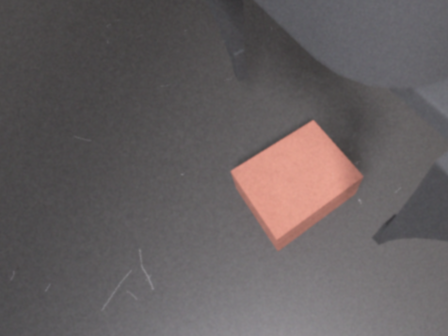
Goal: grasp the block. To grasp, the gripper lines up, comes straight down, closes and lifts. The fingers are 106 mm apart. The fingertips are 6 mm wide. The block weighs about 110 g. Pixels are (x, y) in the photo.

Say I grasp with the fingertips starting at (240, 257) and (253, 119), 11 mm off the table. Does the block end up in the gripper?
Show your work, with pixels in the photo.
Way in: clear.
The fingers overlap it by 22 mm from their tips.
They meet a corner or a slope.
That's too steep for friction to hold.
Answer: No
